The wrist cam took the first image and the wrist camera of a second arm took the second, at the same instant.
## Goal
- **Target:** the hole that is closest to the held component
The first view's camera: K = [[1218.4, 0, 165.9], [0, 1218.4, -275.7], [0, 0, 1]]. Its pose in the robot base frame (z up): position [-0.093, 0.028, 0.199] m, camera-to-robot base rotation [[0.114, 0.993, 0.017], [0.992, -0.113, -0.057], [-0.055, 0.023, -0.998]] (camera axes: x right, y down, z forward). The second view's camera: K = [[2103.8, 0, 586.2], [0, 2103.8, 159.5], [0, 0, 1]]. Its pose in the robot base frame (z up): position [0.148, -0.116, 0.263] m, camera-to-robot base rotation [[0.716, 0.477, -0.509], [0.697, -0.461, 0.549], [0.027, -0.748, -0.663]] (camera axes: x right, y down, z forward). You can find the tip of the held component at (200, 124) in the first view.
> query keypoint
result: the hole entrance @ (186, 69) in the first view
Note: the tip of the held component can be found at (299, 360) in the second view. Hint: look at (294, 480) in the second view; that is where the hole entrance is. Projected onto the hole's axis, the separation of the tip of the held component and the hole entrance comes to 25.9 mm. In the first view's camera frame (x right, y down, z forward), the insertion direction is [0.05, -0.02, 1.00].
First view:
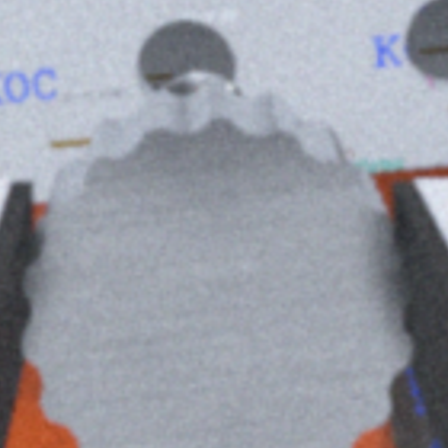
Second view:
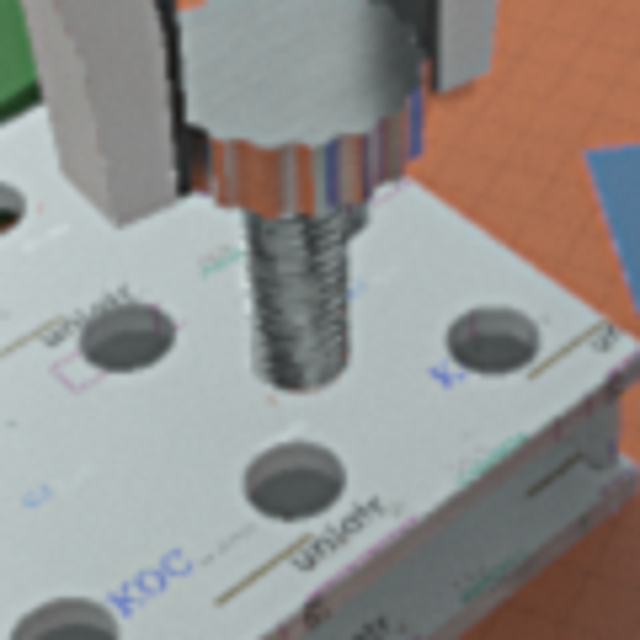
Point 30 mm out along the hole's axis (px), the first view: (178, 135)
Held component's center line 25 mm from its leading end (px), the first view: (206, 191)
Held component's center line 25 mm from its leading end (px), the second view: (294, 236)
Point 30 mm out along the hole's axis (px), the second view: (281, 351)
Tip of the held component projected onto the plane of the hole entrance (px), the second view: (310, 470)
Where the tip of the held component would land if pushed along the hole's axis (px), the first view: (204, 69)
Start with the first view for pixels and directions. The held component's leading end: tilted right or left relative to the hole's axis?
Left
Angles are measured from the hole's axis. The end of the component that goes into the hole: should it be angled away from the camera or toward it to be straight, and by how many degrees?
Toward the camera, 1.6°
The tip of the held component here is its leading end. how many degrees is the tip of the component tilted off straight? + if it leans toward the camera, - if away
-1.6°
